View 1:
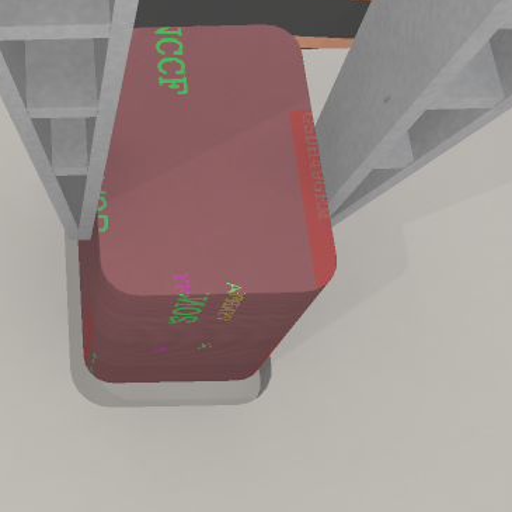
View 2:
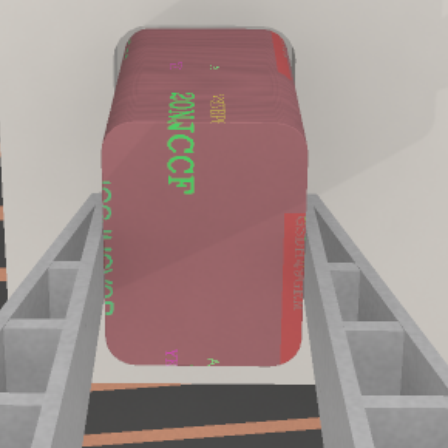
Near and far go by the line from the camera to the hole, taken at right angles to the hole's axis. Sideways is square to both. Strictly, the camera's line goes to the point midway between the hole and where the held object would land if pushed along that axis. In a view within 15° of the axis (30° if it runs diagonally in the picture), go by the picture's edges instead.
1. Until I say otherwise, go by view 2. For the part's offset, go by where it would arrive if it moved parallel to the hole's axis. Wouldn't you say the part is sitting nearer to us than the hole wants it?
Yes
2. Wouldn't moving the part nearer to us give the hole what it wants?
No
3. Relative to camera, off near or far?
Near
